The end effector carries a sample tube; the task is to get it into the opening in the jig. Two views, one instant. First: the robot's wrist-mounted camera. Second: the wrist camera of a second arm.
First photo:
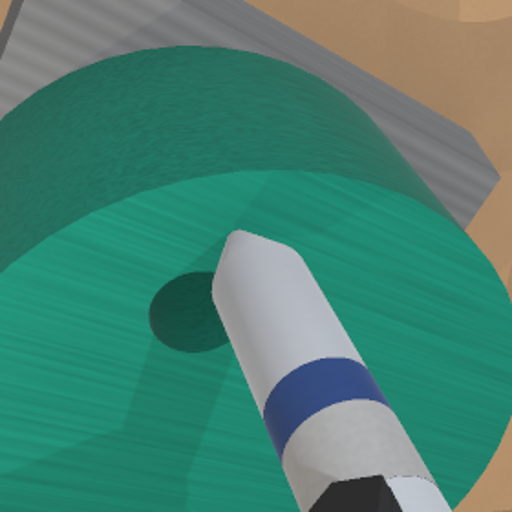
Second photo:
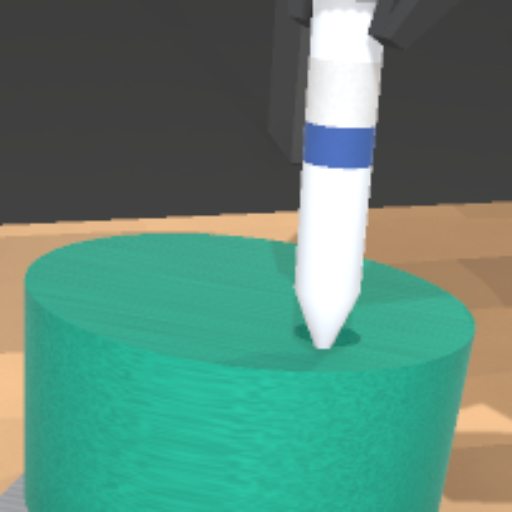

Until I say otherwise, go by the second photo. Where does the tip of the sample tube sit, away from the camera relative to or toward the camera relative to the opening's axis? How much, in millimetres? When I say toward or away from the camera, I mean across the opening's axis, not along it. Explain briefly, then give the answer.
The second photo: tip at [322, 346], opening at [327, 334]
The first photo: tip at [238, 240], opening at [199, 313]
Let g be the gap along the axis, d the offset away from the second photo's camera, and s the offset to the right in the second photo
s ≈ -0.5 mm
In the second photo it looks -2.2 mm out along the axis: 0.95 g + 0.3 d = -2.2
In the first photo it looks 7.1 mm across the axis (right is positive): -0.54 d - 0.84 s = 7.1
Solving: g = 1.6 mm, d = -12.4 mm
Answer: 12.4 mm toward

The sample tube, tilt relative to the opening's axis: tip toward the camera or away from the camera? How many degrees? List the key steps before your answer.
If it were straight, the sample tube would be seen about 72° from end-on
It's seen about 72° from end-on
Its back end leans 72 - 72 = 0°
Answer: 0 degrees

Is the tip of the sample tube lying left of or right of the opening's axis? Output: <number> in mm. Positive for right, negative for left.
-0.5

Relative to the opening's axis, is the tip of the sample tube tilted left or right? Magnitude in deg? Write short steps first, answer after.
Tip at [322, 346]
50 mm back along its center line: [347, 40]
If it were straight, that would be at [364, 41]
The difference has a component of 17.0 px left
At about 6.41 px/mm, that's 17.0 / 6.41 = 2.7 mm
Its back end leans asin(2.7 / 50) = 3° that way, so its tip points right
Answer: 3 degrees right
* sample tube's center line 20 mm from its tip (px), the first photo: [285, 334]
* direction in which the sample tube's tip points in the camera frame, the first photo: [-0.38, -0.61, 0.69]
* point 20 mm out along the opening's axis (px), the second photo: [341, 227]
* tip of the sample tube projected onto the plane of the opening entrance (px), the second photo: [321, 355]
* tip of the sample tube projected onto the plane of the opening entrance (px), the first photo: [235, 233]

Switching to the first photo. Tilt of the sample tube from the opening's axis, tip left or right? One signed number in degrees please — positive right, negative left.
-2

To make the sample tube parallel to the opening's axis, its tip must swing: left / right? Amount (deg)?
2 degrees right
